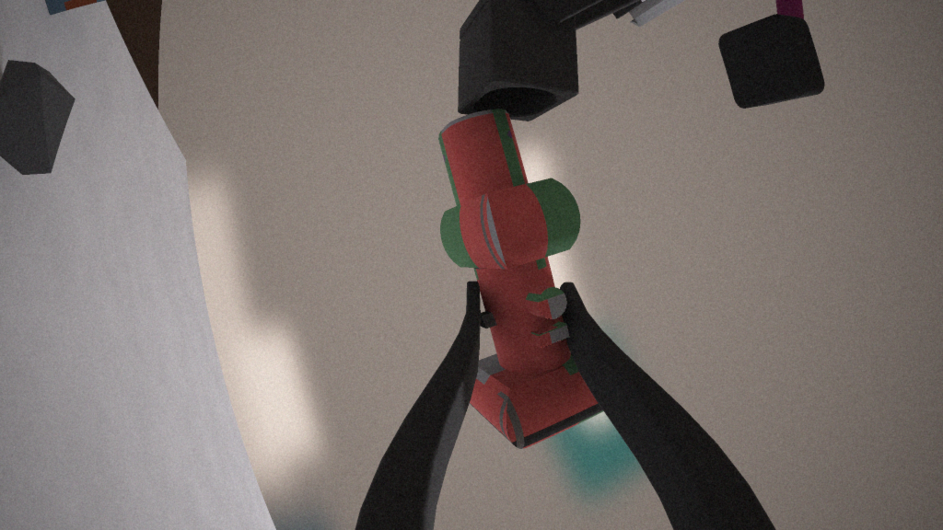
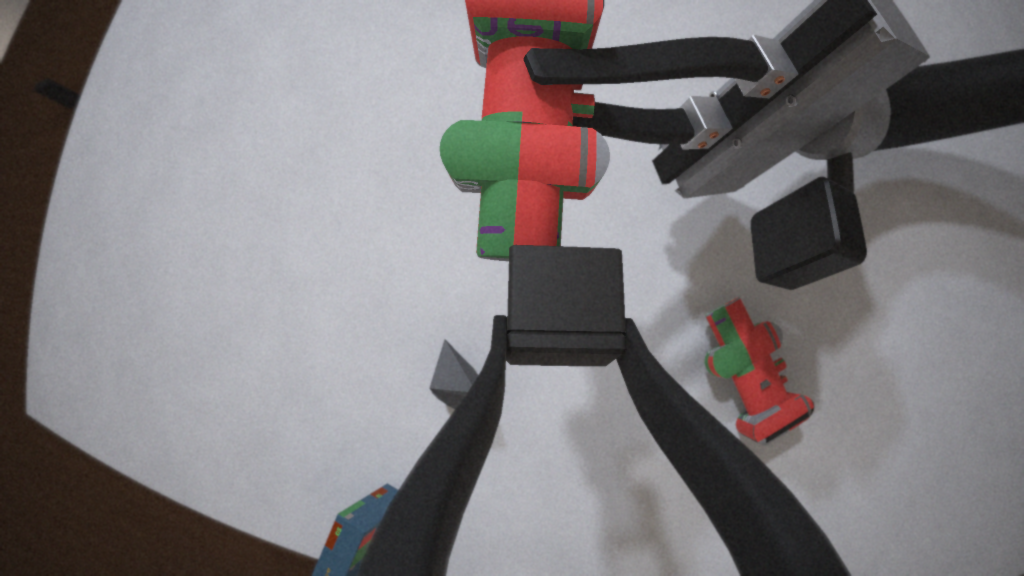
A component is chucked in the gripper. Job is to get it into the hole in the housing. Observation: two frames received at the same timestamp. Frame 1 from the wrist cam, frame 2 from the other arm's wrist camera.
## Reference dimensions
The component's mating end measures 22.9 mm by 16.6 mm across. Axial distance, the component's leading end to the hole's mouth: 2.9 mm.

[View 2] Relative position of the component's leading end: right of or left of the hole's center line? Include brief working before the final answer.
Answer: Tip at [517, 259], hole at [562, 261]
Gap along the axis ≈ 2.9 mm
Pushed straight in, it lands at [517, 269]
Its miss has a component of 44.5 px left
Scale that way ≈ 3.78 px/mm
Offset = 44.5 / 3.78 = 11.8 mm
Final answer: Left

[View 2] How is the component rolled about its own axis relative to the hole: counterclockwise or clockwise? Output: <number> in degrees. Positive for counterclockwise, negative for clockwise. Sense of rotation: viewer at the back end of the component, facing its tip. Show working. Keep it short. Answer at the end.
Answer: Across its tip, its midline runs from [478, 257] to [557, 262]
Matched to the hole, that would run from [478, 256] to [557, 262]
So it's rolled about 1° clockwise
Final answer: -1

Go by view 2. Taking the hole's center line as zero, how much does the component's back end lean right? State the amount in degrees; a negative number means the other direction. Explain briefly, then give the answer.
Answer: Tip at [517, 259]
50 mm back along its center line: [529, 90]
If it were straight, that would be at [520, 113]
The difference has a component of 9.4 px right
At about 3.28 px/mm, that's 9.4 / 3.28 = 2.9 mm
Its back end leans asin(2.9 / 50) = 3° that way, so its tip points left
Final answer: +3

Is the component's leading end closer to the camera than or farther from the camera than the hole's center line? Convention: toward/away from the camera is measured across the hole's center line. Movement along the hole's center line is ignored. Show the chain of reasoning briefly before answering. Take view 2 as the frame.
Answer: View 2: tip at [517, 259], hole at [562, 261]
View 1: tip at [471, 123], hole at [514, 103]
Let g be the gap along the axis, d the offset away from view 2's camera, and s the offset to the right in view 2
s ≈ -11.8 mm
In view 2 it looks 0.7 mm out along the axis: 0.93 g - 0.36 d - 0.02 s = 0.7
In view 1 it looks -10.9 mm across the axis (right is positive): -0.9 d + 0.45 s = -10.9
Solving: g = 2.9 mm, d = 6.2 mm
Final answer: Farther

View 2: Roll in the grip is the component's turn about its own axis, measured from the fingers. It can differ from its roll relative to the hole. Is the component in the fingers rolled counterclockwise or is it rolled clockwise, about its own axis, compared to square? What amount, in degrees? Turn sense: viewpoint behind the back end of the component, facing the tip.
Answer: 18° clockwise

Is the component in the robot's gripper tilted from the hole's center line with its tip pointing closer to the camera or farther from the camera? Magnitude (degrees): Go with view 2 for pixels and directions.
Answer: 16° farther

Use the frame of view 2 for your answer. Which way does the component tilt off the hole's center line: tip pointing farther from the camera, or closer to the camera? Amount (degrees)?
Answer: 16° farther
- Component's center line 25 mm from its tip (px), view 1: [497, 216]
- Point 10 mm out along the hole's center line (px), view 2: [561, 226]
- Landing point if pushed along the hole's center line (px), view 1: [471, 112]
